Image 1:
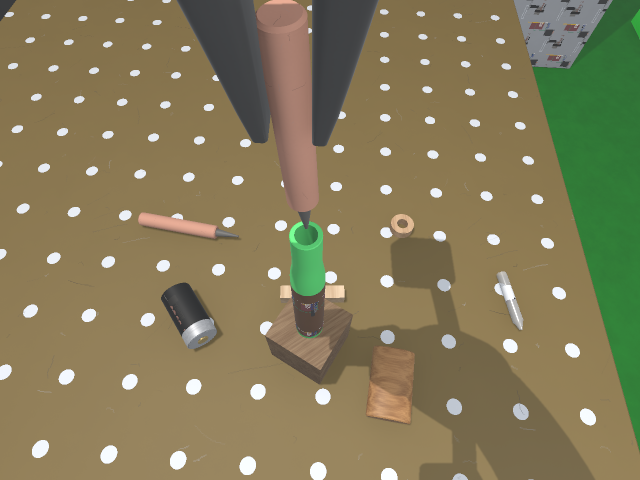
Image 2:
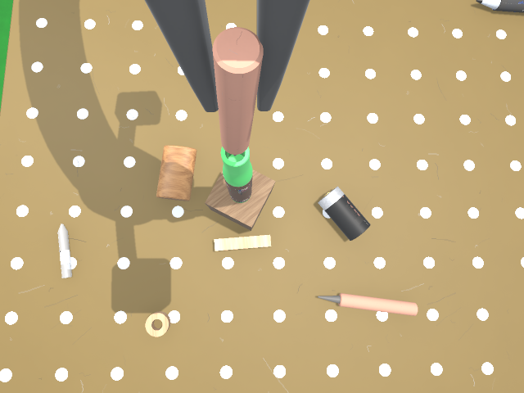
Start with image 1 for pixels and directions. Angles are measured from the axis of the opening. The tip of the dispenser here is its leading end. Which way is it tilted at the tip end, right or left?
right

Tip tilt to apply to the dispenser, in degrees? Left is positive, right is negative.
+3°

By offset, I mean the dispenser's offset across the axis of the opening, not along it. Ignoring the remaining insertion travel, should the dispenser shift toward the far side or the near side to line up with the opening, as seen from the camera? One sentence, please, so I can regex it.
It should shift toward the near side.

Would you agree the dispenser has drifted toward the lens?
No
